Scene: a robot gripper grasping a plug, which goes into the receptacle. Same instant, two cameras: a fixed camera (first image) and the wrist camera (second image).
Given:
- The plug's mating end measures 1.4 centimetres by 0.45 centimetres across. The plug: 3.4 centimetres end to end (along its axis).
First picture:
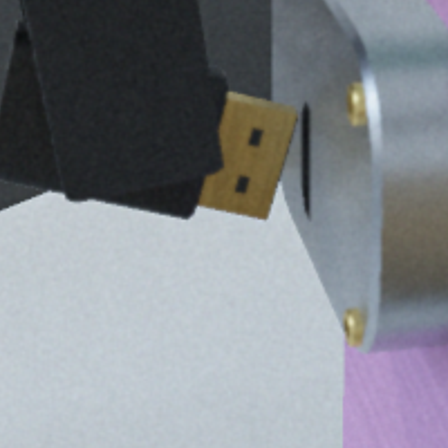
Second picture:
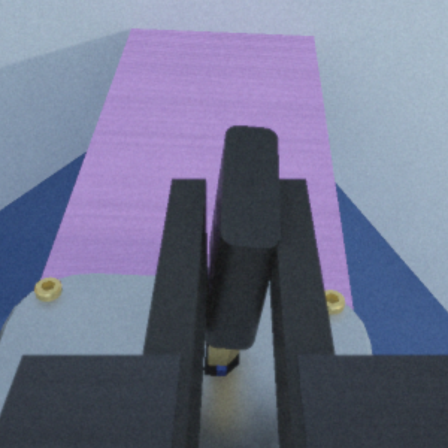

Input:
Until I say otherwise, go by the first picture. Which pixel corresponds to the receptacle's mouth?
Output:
(305, 158)
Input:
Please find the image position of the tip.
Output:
(281, 161)
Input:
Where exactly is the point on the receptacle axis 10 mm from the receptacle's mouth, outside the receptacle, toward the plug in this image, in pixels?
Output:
(223, 164)
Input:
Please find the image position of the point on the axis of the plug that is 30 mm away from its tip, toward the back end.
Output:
(32, 106)
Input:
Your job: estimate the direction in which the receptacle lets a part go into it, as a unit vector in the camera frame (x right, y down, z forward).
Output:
[0.97, -0.10, 0.23]
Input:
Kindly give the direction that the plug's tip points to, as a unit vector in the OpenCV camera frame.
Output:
[0.94, 0.19, 0.28]
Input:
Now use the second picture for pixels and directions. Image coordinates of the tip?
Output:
(224, 320)
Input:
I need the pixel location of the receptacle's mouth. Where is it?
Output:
(223, 336)
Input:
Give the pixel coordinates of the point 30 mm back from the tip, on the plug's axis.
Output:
(247, 200)
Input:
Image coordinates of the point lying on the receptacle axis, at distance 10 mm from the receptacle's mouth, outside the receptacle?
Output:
(225, 286)
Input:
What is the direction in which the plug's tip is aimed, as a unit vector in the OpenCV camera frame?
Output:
[-0.11, 0.75, 0.66]
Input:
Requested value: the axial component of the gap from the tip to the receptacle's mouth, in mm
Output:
3 mm
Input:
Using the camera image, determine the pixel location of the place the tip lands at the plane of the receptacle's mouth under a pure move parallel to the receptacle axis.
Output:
(224, 335)
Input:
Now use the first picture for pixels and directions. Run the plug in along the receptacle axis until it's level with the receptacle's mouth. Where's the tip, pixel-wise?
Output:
(305, 159)
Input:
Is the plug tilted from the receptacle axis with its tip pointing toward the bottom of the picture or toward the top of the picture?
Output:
down
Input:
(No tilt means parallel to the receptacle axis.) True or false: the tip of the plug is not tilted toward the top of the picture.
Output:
True
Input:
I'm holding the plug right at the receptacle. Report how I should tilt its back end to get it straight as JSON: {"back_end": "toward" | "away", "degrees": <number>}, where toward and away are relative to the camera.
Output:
{"back_end": "away", "degrees": 2}
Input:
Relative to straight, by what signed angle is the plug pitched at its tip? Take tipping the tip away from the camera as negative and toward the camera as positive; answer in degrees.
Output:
-2°
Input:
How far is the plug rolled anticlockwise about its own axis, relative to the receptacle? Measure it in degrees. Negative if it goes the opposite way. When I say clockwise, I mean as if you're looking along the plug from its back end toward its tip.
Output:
1
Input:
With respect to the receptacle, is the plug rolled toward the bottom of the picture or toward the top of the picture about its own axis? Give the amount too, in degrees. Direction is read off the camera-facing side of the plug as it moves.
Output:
up, 1°
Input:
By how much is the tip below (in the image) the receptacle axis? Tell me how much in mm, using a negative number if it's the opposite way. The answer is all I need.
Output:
0
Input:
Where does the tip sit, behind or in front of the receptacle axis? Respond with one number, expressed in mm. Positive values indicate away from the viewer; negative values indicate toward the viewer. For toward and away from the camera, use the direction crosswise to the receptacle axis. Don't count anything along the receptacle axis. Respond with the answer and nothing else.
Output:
0
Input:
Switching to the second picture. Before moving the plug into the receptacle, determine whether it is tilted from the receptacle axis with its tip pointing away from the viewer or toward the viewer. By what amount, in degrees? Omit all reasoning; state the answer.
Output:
away, 16°
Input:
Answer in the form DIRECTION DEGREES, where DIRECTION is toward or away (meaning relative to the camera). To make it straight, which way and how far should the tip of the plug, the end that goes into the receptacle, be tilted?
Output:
toward 16
